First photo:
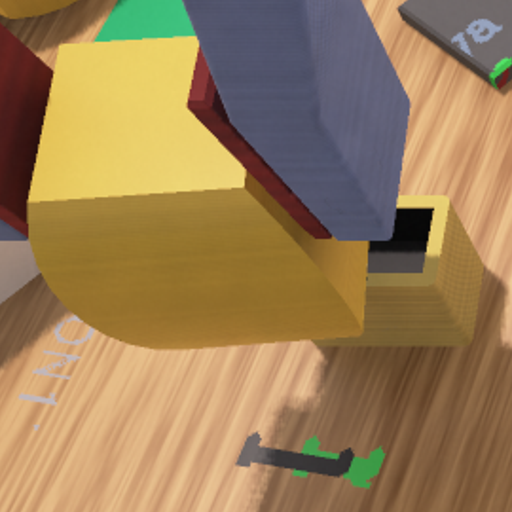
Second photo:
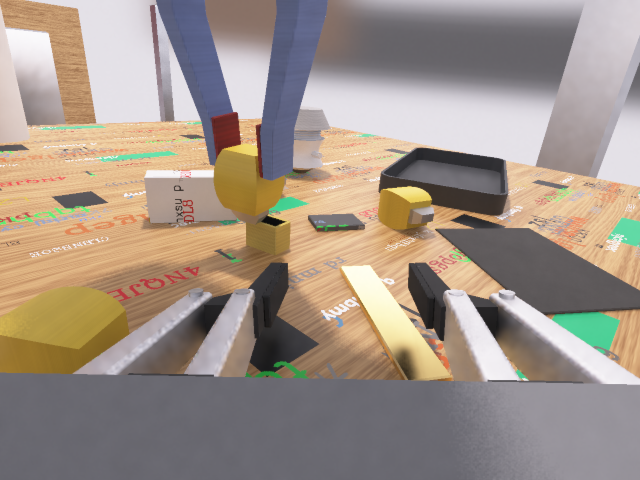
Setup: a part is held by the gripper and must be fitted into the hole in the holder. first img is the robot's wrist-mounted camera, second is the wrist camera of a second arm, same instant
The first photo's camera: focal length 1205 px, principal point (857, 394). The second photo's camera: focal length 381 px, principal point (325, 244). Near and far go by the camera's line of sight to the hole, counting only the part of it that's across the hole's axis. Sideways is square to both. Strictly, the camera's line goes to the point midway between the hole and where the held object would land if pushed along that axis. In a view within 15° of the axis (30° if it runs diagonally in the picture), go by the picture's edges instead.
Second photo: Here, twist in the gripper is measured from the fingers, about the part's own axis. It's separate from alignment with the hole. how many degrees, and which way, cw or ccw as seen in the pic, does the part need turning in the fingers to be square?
6° cw
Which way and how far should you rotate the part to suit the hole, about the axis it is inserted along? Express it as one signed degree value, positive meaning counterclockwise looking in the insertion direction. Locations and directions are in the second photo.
-6°
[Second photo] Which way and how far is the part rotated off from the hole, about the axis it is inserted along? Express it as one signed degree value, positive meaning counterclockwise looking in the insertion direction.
+6°
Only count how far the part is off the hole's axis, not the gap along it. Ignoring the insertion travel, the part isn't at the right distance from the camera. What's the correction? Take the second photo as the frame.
Move it farther from the camera.
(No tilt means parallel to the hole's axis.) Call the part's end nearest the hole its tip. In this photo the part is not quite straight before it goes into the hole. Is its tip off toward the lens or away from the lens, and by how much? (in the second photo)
Away from the lens, 2°
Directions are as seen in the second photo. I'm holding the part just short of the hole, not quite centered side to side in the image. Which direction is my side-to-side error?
Leftward.
